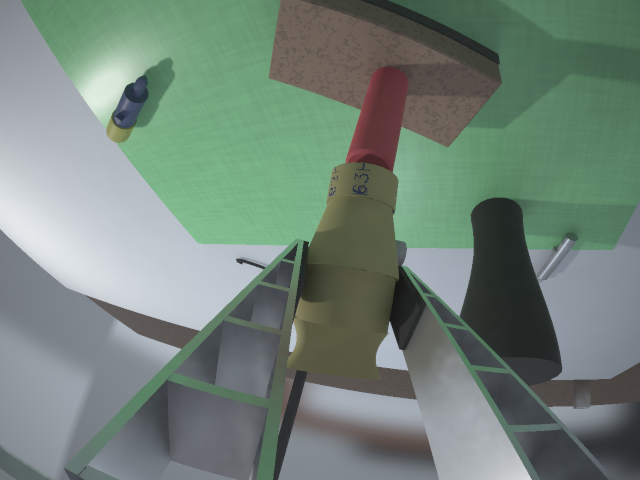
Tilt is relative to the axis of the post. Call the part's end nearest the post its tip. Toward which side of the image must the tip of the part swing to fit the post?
Right
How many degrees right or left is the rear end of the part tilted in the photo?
6° right.
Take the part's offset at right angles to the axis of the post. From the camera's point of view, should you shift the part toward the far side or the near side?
The near side
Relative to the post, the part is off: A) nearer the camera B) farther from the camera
B
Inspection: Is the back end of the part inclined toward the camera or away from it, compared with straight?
The back end is inclined 14° away from the camera.
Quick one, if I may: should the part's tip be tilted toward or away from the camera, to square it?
Away
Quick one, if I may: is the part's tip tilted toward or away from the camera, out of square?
Toward
